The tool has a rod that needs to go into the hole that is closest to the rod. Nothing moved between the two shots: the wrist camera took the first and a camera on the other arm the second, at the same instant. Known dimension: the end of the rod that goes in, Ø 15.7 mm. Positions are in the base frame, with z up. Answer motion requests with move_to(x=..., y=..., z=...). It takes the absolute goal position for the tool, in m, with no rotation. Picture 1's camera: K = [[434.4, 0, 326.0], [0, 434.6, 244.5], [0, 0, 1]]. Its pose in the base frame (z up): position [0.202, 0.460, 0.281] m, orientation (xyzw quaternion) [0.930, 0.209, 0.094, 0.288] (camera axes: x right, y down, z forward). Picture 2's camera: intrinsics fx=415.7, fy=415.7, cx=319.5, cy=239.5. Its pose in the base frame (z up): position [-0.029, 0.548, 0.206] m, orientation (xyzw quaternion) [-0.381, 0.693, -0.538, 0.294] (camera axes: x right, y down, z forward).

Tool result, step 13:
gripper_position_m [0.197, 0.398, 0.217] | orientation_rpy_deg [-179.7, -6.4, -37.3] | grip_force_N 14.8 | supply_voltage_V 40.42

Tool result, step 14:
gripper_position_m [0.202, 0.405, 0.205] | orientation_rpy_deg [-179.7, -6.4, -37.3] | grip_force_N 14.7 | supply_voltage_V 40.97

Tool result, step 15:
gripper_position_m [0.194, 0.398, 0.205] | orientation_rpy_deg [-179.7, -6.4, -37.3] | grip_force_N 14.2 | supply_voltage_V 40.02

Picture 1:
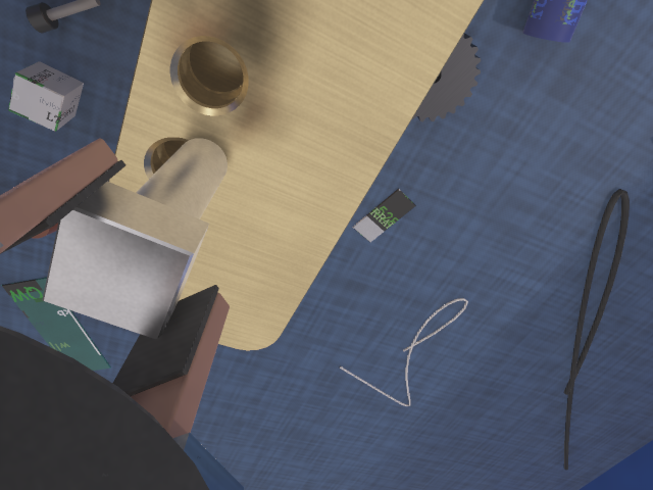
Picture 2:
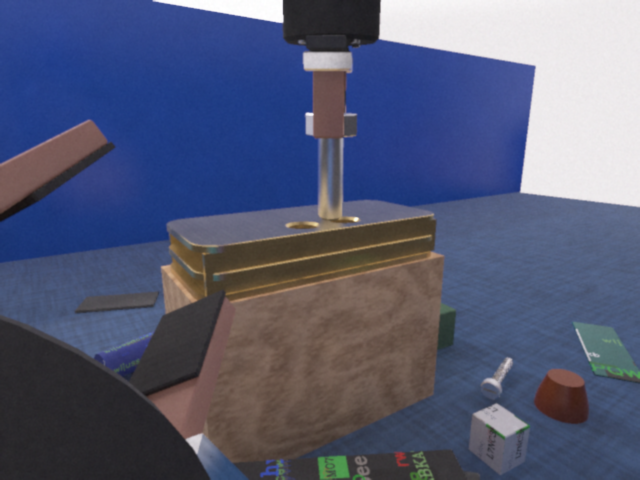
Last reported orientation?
[-179.7, -6.4, -37.3]

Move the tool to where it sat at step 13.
move_to(x=0.197, y=0.398, z=0.217)

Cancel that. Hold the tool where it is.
move_to(x=0.194, y=0.398, z=0.205)
